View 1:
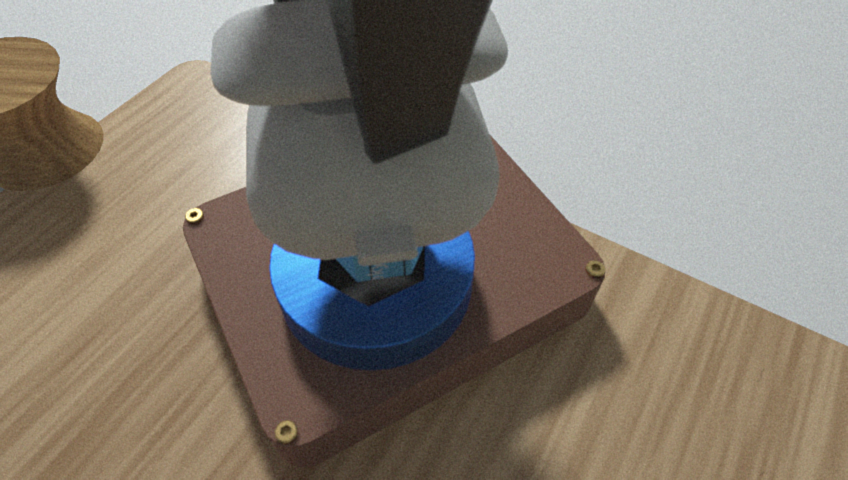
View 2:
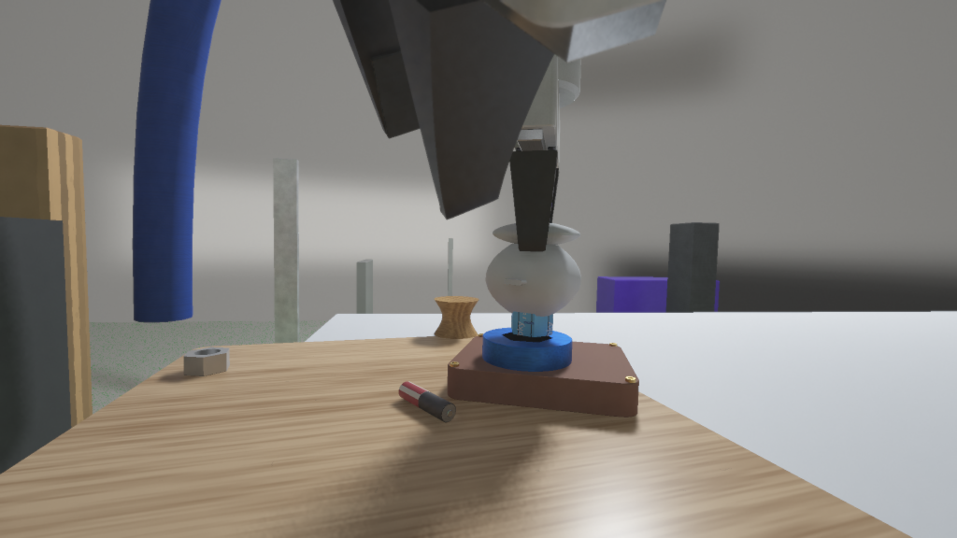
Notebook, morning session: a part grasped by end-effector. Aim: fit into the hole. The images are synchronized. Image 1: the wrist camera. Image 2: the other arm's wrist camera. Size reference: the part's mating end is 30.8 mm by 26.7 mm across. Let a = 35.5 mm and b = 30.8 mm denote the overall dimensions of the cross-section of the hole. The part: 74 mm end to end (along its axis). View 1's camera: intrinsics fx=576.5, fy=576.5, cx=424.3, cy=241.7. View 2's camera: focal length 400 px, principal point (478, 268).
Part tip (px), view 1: (378, 242)
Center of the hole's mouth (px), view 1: (372, 253)
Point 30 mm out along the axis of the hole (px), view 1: (364, 186)
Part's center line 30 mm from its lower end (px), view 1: (371, 171)
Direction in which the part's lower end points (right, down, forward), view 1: [-0.01, 0.59, 0.81]
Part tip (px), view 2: (531, 332)
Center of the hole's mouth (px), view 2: (527, 336)
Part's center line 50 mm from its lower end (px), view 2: (534, 259)
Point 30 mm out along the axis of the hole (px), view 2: (528, 292)
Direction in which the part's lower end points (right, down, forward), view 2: [-0.03, 1.00, 0.07]
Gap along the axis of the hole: 2.7 mm
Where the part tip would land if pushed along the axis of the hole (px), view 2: (531, 336)
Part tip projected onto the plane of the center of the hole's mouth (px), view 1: (378, 247)

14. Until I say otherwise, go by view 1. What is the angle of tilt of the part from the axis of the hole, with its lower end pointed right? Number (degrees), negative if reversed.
-0.6

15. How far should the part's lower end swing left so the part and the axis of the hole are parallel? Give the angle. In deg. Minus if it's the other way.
-0.6

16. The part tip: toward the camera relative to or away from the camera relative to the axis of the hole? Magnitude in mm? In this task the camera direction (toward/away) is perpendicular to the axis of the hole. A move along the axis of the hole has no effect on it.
Away, 2.1 mm

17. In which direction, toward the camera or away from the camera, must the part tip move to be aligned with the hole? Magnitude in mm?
Toward, 2.1 mm

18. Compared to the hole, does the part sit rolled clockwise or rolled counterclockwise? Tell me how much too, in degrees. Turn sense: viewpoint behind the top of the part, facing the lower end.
Clockwise, 19.4 deg

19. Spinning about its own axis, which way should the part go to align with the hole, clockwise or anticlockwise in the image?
It should go anticlockwise.
